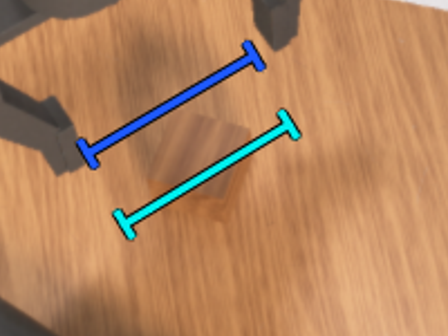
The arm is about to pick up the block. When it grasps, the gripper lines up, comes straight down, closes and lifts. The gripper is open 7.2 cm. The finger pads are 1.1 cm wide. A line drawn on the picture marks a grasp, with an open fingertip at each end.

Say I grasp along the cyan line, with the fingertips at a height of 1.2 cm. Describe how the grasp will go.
It's held firmly, and lifts cleanly.
